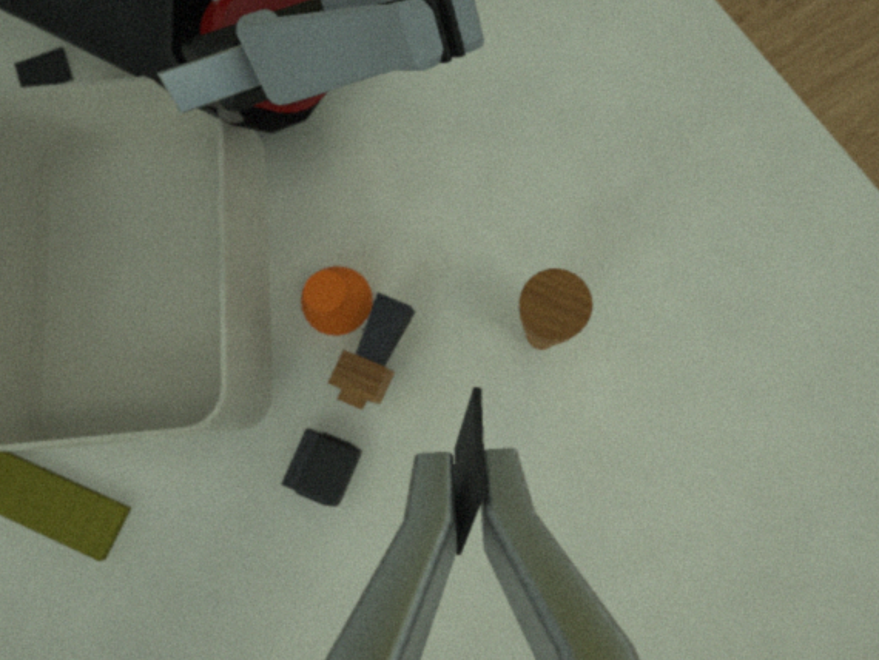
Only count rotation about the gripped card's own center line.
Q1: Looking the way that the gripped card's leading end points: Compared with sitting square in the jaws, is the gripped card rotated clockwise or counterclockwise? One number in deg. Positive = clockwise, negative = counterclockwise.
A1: 13.3
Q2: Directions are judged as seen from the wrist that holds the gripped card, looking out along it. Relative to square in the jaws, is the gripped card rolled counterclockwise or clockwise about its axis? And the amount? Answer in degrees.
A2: clockwise, 13.3°
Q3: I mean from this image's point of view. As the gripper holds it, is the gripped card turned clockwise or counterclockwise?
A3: clockwise
